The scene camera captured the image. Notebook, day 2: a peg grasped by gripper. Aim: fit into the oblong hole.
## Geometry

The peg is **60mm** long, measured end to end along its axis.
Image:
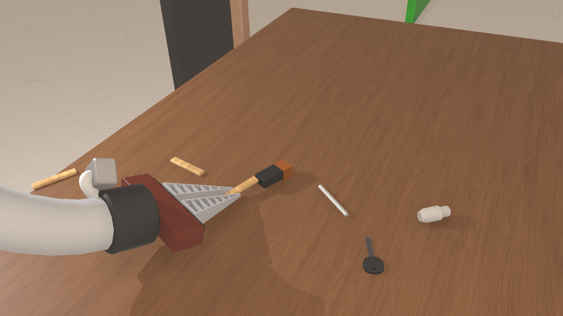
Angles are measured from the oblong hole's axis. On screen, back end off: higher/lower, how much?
Lower, 4°

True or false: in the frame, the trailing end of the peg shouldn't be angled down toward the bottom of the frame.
True

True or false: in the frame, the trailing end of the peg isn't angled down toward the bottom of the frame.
False

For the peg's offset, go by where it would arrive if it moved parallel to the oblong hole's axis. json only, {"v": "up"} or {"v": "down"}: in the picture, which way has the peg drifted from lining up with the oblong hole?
{"v": "up"}

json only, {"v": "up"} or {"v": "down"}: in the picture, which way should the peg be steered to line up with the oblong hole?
{"v": "down"}
